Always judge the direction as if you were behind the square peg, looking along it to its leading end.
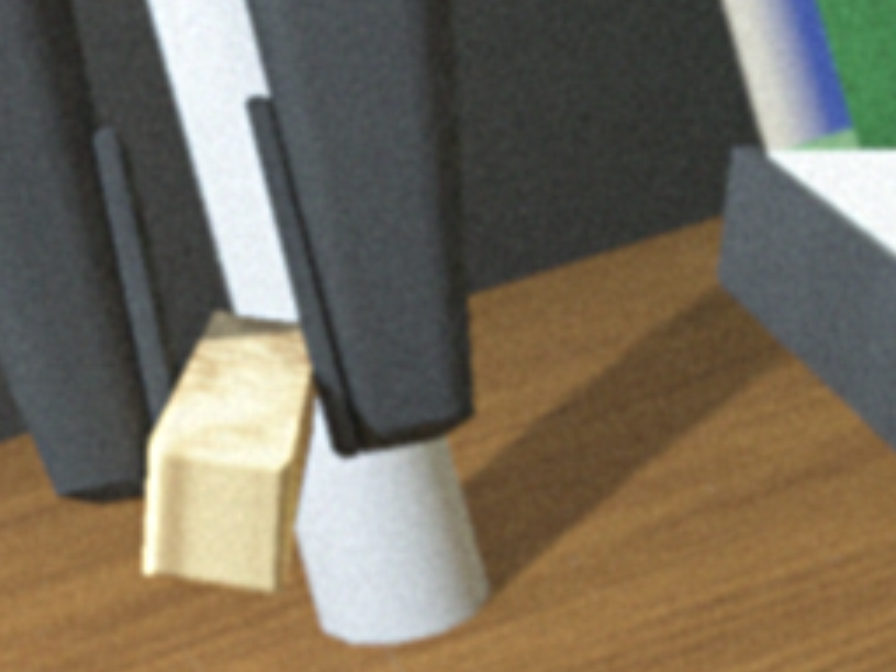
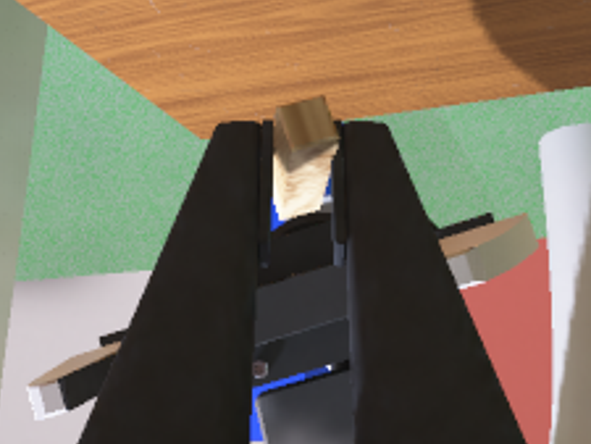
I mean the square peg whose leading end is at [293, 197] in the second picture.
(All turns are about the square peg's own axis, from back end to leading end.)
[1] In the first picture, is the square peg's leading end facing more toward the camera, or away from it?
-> Toward
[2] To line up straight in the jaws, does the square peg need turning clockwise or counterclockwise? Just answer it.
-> Clockwise
